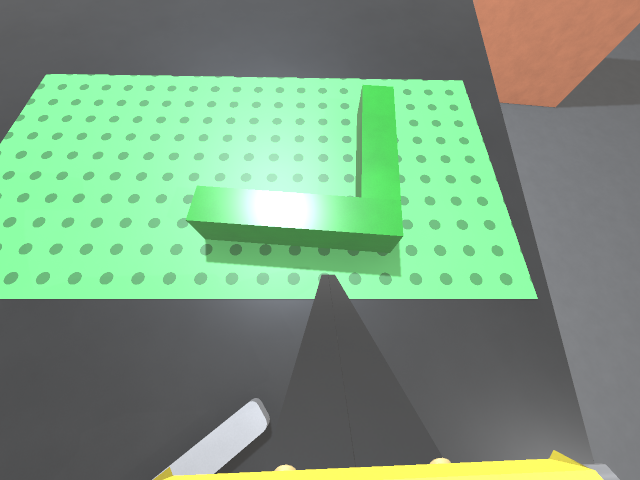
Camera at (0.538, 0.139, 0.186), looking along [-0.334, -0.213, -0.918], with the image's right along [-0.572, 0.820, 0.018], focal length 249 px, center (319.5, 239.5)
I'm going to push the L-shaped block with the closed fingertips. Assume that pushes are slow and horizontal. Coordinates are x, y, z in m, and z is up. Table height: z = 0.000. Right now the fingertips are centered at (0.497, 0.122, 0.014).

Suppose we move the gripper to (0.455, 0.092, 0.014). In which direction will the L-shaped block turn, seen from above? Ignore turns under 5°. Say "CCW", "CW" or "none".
none

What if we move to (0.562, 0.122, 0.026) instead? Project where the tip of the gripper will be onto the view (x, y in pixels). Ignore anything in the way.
(265, 366)

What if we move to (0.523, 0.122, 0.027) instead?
(305, 308)
